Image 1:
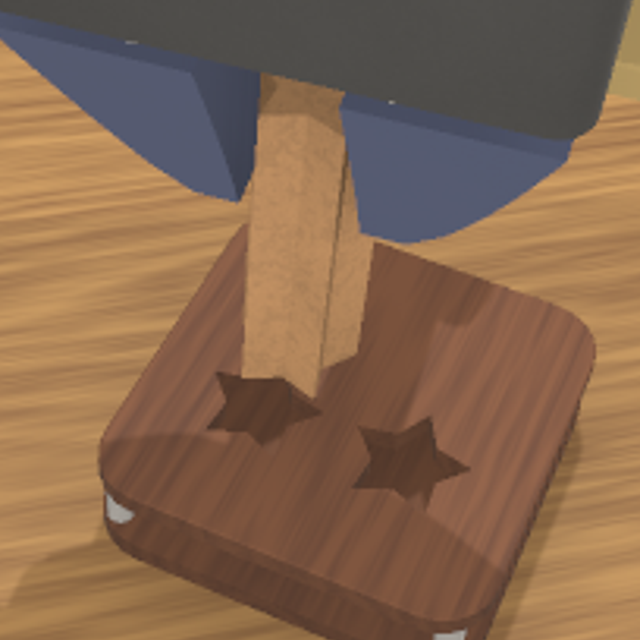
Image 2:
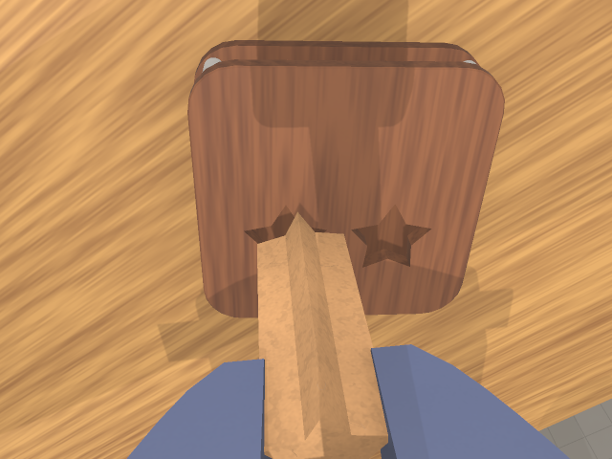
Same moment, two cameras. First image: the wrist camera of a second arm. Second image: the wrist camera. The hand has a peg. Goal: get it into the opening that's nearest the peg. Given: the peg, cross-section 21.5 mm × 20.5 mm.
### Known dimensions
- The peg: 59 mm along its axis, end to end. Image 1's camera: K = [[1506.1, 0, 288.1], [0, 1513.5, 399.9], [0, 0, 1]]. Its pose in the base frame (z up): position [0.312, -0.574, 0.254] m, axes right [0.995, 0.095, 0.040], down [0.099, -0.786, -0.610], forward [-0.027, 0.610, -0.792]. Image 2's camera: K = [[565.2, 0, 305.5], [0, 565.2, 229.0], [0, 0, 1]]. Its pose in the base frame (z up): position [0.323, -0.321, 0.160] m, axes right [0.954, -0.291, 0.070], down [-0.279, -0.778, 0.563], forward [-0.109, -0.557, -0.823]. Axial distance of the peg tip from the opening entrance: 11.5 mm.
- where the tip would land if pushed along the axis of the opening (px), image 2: x=298, y=224
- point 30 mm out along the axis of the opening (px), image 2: x=290, y=318
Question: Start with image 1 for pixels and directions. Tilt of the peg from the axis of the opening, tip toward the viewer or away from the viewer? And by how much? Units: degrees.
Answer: 2 degrees toward
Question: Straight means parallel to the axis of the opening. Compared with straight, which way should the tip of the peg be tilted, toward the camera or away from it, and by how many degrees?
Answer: Away from the camera, 2°
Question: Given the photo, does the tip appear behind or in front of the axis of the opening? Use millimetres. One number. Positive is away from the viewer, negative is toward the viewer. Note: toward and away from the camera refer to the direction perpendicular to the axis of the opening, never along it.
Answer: 4
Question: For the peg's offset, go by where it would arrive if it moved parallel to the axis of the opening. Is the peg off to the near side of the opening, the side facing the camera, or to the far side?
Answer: far
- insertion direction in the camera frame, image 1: [-0.04, 0.61, 0.79]
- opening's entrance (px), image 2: x=285, y=241
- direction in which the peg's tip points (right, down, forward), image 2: [-0.08, -0.53, 0.84]
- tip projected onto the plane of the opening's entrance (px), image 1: x=290, y=391
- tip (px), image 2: x=301, y=250
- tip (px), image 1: x=293, y=352
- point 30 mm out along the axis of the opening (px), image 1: x=265, y=296
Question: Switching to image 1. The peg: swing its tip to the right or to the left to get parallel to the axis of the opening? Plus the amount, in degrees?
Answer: 1 degree right
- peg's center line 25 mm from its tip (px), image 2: x=310, y=317
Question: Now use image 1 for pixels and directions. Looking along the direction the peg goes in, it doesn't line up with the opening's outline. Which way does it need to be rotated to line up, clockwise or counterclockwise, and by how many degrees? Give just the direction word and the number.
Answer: clockwise 6
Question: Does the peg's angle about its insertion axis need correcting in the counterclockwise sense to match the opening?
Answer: No.
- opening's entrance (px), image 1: x=261, y=406
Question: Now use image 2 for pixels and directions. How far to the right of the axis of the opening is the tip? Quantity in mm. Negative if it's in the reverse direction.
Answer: 4
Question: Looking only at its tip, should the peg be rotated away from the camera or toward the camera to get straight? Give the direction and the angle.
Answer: Toward the camera, 2°
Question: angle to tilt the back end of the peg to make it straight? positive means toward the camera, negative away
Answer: -2°
